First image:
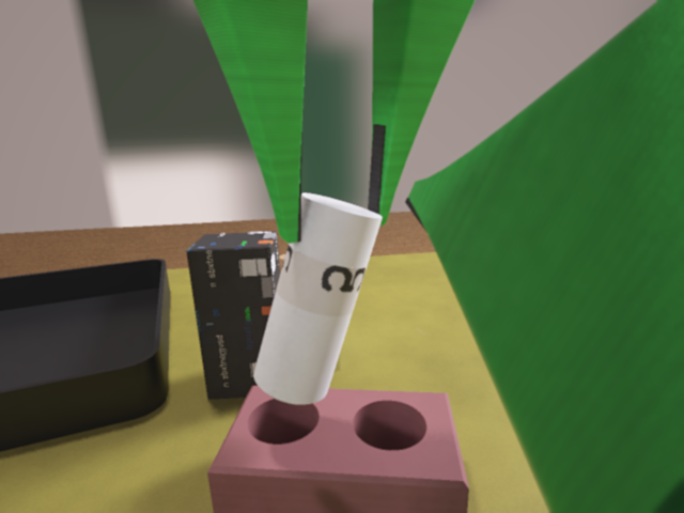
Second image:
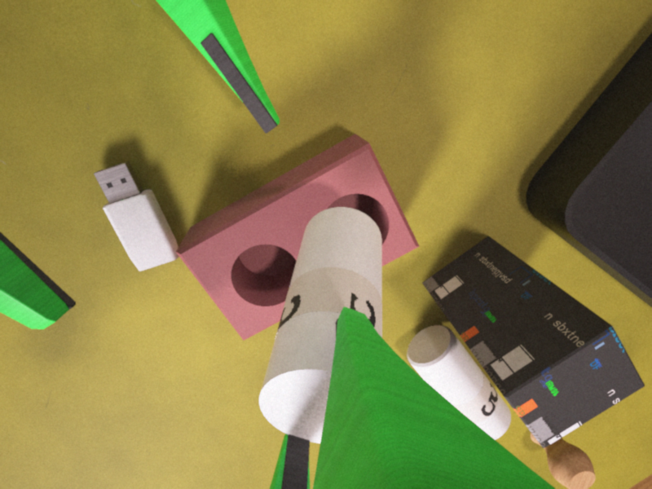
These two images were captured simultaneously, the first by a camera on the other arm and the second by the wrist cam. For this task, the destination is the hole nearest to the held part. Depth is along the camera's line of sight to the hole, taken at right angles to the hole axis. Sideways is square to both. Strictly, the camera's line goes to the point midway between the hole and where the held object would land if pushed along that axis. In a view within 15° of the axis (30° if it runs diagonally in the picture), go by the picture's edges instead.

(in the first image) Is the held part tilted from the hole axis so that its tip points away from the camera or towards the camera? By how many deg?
towards, 1.3°
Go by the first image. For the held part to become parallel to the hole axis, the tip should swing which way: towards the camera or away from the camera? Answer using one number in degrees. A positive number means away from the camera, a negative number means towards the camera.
1.3
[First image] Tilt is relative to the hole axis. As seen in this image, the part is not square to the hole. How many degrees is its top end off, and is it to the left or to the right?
18.4 degrees, to the right
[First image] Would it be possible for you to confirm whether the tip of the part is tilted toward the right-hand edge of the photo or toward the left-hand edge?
It is tilted toward the left-hand edge.
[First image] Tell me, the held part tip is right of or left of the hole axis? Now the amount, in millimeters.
right, 3.1 mm
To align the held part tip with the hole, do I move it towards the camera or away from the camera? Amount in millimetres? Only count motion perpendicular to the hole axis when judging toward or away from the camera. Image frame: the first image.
away, 6.8 mm
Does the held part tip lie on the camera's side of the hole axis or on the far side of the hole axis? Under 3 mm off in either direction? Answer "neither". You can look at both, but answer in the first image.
camera's side
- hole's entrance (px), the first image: [283, 418]
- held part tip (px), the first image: [290, 383]
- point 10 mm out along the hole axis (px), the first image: [281, 393]
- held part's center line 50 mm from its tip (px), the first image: [334, 232]
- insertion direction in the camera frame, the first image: [0.03, 0.96, 0.29]
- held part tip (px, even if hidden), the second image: [342, 239]
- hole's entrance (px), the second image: [354, 227]
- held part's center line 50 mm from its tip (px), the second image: [324, 374]
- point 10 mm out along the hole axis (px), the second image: [360, 237]
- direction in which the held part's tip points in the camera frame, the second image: [0.10, -0.57, 0.81]
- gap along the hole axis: 17.8 mm
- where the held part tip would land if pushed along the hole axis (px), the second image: [335, 221]
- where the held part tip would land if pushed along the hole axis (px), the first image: [294, 430]
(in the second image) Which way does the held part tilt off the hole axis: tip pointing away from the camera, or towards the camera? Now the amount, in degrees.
towards, 7.5°
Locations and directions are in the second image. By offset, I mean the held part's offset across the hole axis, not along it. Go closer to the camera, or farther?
Farther.
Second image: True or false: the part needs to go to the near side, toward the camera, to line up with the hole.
False
